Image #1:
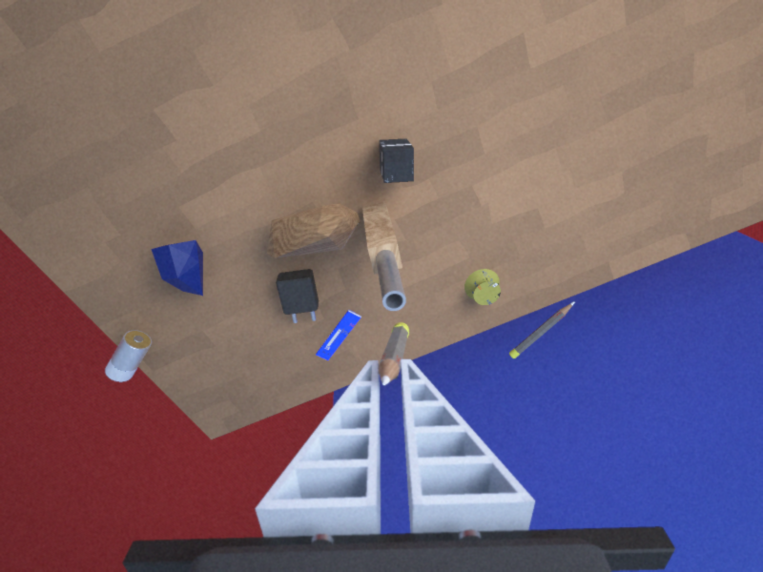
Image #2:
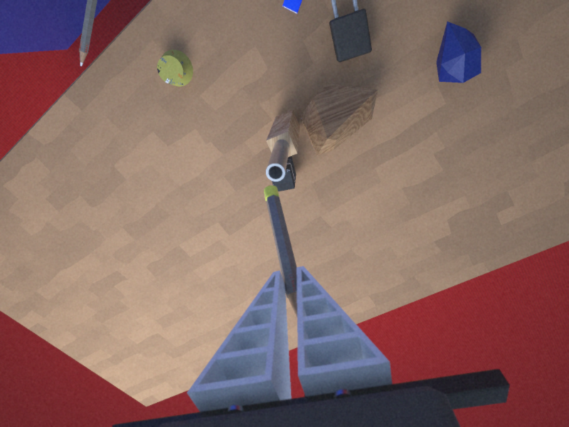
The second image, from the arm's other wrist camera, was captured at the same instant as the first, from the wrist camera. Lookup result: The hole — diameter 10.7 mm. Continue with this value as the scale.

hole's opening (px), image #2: (275, 172)
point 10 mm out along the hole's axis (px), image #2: (274, 178)

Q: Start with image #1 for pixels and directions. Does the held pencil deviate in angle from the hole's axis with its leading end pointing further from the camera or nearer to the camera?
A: further

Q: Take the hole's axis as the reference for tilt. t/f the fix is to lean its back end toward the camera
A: false

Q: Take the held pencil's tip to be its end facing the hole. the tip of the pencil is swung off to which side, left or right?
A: right

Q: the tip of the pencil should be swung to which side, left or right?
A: left
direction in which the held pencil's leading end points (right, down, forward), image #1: [0.11, -0.09, 0.99]
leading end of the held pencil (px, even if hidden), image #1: (400, 330)
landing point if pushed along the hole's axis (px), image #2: (274, 171)
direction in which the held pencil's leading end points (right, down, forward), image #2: [-0.20, -0.78, 0.60]
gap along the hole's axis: 29.4 mm
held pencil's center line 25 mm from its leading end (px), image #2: (277, 218)
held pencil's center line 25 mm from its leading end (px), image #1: (397, 340)
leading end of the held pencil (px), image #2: (270, 189)
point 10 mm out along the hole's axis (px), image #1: (396, 309)
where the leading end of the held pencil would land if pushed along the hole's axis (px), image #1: (394, 302)
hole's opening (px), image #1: (394, 301)

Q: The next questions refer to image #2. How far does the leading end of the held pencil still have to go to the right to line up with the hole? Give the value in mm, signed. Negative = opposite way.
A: 0.7

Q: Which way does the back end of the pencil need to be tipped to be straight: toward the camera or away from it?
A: The back end needs to be tipped toward the camera.

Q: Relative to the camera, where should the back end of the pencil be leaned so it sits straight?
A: Toward the camera

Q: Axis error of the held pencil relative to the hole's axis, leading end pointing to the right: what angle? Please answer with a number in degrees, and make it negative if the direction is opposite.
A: -19.9

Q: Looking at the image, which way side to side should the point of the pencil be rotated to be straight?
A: Right
